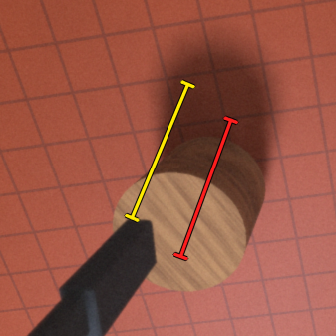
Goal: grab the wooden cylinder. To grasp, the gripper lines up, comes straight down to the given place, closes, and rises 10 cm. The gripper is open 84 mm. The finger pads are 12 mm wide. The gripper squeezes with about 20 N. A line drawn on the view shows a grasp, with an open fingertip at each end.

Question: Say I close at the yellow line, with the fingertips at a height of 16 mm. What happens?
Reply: A finger catches its edge, and pushes it aside.
